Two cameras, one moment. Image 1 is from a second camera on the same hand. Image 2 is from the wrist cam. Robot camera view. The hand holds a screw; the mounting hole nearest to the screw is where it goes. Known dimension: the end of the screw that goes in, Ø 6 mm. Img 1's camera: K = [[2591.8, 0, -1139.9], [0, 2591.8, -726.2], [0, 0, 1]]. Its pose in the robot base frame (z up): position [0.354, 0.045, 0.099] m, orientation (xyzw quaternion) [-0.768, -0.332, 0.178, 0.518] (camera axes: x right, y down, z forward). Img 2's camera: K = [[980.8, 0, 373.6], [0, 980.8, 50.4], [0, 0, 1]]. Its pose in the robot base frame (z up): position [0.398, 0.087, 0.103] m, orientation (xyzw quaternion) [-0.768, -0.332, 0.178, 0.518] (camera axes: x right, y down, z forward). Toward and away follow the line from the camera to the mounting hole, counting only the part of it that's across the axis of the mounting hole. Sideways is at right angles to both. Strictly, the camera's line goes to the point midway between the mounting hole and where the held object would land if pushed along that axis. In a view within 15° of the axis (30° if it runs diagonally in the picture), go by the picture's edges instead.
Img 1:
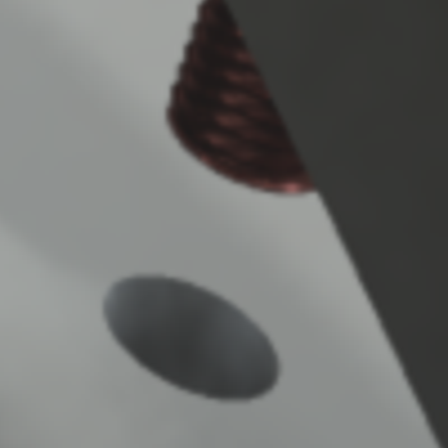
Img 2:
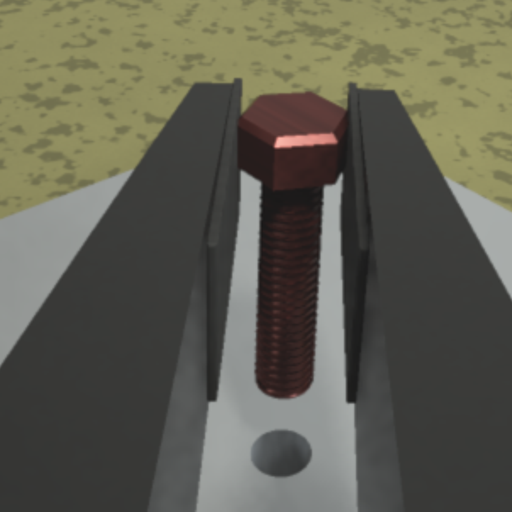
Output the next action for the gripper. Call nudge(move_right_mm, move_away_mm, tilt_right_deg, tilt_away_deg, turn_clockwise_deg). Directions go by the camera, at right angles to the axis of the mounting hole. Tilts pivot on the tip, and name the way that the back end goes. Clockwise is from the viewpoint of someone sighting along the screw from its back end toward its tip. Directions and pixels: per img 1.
nudge(0.4, -0.5, 0, 0, 0)
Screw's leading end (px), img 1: [247, 143]
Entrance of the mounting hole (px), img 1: [190, 336]
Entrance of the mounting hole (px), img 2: [281, 452]
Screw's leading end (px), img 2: [284, 379]
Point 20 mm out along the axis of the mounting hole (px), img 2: [288, 294]
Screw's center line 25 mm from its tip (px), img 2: [293, 161]
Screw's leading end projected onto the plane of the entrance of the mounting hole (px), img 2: [281, 447]
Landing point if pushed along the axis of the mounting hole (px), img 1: [181, 323]
